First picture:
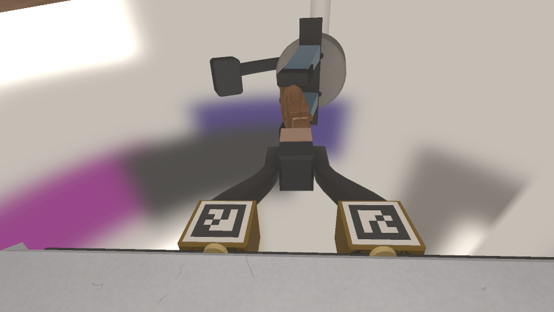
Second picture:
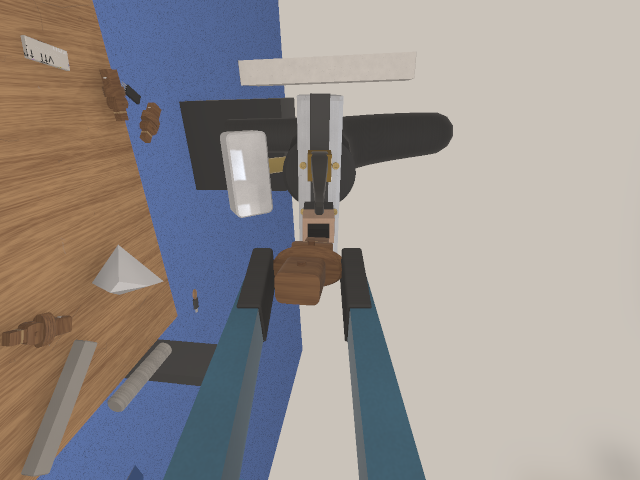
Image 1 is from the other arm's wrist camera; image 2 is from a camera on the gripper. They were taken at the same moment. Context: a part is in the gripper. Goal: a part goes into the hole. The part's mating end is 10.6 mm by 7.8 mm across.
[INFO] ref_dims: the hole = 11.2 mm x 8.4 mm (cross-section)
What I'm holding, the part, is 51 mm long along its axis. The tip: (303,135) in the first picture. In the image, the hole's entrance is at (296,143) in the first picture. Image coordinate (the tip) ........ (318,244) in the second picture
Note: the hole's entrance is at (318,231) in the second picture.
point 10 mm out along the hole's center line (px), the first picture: (295,134)
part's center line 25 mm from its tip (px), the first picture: (294,113)
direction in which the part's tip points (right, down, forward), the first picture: [0.11, 0.60, -0.79]
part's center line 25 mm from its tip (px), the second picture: (309,262)
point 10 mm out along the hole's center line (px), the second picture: (318,239)
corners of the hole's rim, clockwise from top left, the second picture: (307,223), (329,223), (329,238), (307,238)
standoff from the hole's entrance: 8.3 mm
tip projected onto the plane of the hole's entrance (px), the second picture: (318,237)
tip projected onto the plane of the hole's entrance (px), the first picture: (303,143)
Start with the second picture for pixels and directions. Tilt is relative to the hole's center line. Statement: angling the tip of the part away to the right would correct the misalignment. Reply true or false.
false
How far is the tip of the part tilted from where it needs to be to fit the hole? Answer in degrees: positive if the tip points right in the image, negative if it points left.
+7.8°
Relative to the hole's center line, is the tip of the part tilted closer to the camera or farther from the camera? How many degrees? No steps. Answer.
9.4° farther
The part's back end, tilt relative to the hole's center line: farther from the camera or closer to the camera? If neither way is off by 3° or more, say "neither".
closer
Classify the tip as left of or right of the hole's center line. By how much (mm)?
0.1 mm left
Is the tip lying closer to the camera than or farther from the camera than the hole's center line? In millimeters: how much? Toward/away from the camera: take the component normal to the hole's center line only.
3.6 mm farther
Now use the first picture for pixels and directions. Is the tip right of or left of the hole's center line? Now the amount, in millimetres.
3.7 mm right
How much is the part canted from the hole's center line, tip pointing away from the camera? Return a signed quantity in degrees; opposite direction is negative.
+8.2
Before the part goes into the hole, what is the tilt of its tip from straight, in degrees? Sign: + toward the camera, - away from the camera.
-8.2°
